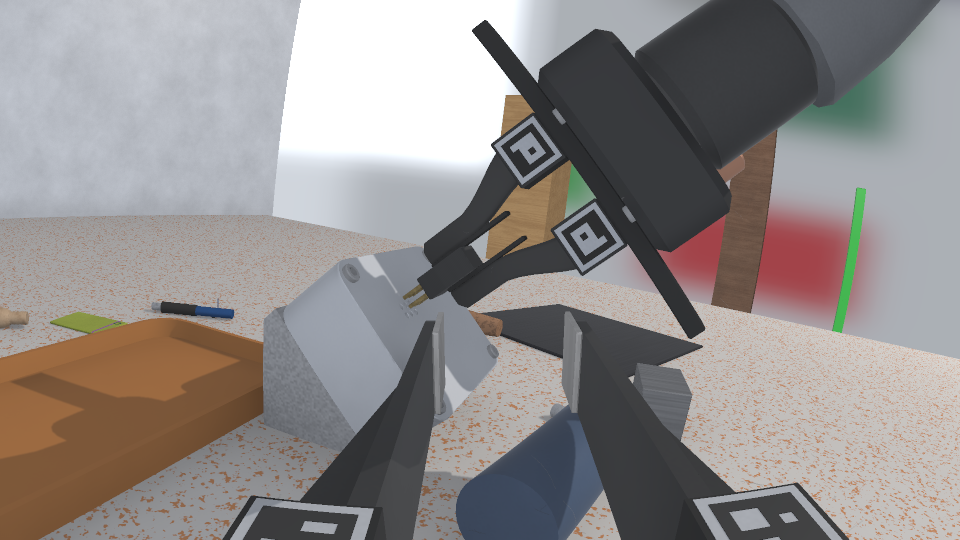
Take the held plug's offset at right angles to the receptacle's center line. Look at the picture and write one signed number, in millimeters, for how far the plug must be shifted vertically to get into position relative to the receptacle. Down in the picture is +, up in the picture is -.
+2 mm
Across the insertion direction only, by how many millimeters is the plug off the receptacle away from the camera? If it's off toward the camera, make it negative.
+2 mm
